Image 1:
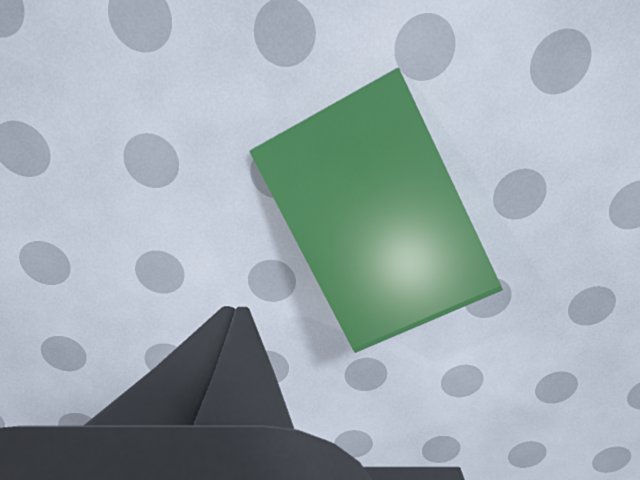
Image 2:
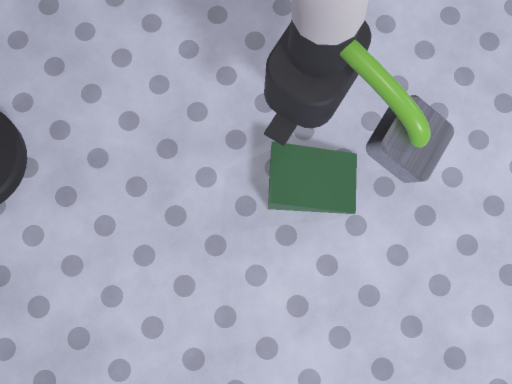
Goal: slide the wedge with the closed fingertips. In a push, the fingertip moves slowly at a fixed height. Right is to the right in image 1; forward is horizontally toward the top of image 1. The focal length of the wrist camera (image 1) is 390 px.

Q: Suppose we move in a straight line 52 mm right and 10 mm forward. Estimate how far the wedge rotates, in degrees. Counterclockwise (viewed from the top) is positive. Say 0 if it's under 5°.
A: 27
